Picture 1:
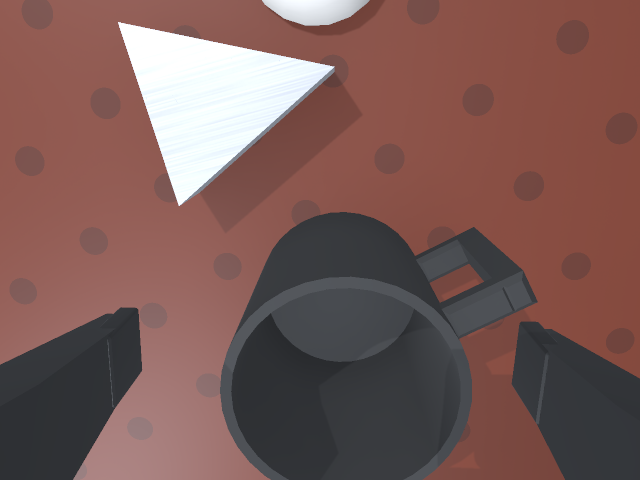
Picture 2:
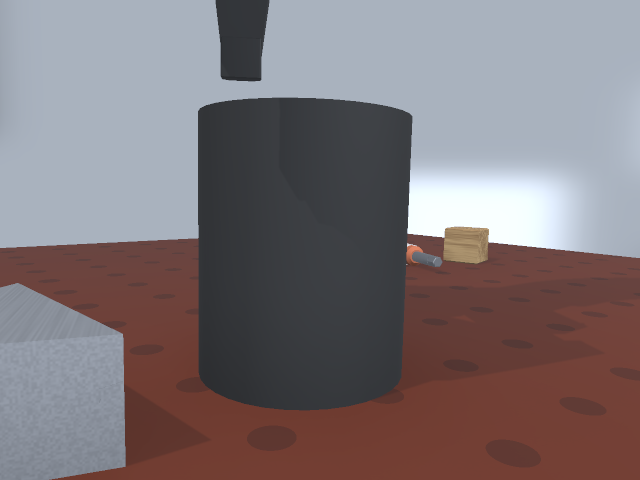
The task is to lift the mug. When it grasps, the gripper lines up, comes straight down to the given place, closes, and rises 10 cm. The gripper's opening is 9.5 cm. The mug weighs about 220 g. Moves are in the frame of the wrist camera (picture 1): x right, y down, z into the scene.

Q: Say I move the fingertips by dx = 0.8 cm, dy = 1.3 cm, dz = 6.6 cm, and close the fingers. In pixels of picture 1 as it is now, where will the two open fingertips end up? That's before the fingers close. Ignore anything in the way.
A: (219, 340) and (470, 349)

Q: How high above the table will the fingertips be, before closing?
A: 5.6 cm

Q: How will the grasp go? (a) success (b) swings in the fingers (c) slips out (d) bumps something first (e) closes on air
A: a

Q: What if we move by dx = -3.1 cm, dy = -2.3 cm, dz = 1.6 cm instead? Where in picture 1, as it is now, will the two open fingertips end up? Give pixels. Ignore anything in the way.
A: (53, 250) and (385, 261)

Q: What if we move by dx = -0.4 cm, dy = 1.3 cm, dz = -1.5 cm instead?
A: (102, 410) and (522, 426)

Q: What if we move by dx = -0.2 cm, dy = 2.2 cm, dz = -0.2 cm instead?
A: (128, 429) and (508, 444)
